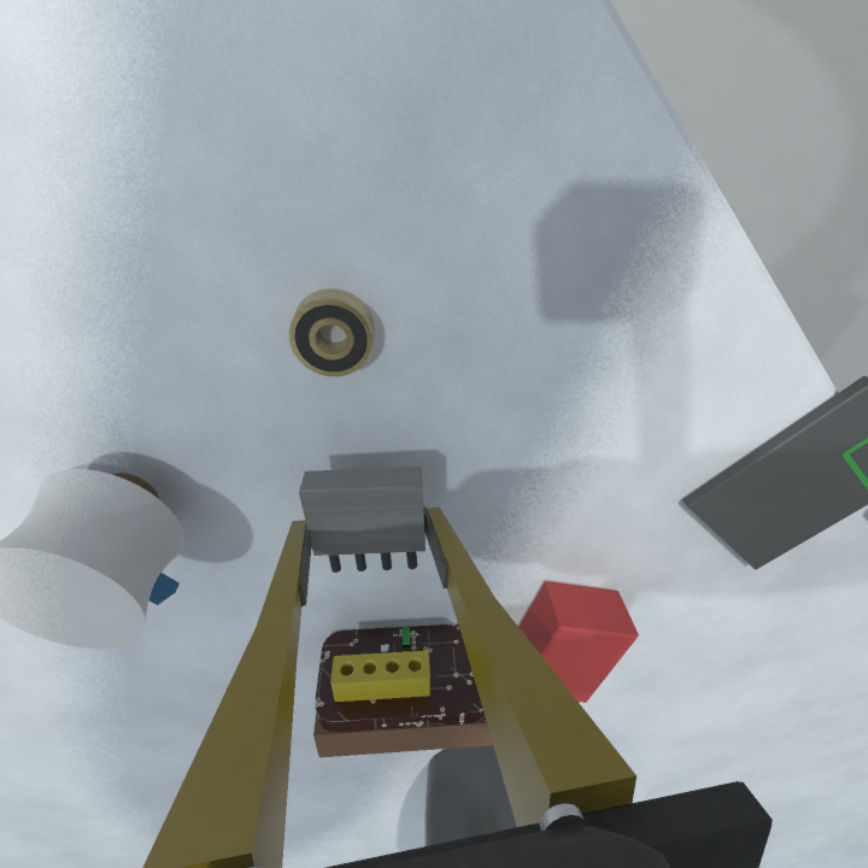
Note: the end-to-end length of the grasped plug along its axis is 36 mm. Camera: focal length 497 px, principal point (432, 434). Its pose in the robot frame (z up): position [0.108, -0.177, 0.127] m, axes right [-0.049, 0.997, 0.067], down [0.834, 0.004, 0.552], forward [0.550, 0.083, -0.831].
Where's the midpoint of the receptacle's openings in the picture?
(381, 666)
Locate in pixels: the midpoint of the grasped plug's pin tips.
(374, 567)
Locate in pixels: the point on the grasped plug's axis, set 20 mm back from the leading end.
(367, 520)
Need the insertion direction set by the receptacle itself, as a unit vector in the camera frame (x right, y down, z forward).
[0.00, 0.83, 0.55]
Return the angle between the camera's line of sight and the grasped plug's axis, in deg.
42
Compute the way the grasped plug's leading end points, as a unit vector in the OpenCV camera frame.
[0.03, 0.83, 0.56]
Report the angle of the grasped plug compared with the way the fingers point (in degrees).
76
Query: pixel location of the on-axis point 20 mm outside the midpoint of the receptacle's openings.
(377, 631)
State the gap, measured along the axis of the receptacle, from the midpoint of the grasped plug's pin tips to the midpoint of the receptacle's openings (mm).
45
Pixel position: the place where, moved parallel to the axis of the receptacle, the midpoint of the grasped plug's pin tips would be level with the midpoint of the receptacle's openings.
(381, 651)
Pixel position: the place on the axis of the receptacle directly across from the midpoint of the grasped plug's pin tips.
(373, 582)
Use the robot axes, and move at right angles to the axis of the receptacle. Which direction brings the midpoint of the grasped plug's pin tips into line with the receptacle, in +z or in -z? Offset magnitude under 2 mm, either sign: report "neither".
+z
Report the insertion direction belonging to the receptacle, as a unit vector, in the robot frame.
[1.00, 0.05, 0.00]
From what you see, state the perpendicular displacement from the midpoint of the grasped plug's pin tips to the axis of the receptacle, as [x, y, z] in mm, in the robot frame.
[0.0, -0.2, 6.0]
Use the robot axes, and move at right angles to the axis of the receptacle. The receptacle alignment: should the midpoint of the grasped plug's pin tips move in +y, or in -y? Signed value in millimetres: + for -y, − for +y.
0
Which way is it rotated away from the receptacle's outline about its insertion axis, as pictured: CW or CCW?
CW
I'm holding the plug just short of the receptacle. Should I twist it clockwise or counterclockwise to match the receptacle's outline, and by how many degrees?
Counterclockwise, 3 degrees.
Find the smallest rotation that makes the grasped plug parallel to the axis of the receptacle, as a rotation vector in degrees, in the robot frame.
[0, 0, -2]
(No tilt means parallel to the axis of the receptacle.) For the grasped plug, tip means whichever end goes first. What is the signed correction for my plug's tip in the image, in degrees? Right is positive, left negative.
-2°
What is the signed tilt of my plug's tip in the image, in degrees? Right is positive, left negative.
2°
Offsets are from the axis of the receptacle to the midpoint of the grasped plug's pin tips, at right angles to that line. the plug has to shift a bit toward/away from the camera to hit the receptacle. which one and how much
toward, 6 mm
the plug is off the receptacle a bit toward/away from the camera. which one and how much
away, 6 mm
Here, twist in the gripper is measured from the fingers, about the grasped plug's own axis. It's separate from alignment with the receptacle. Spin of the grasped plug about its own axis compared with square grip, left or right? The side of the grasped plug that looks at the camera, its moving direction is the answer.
Left
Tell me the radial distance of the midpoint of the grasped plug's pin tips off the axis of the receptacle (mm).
6
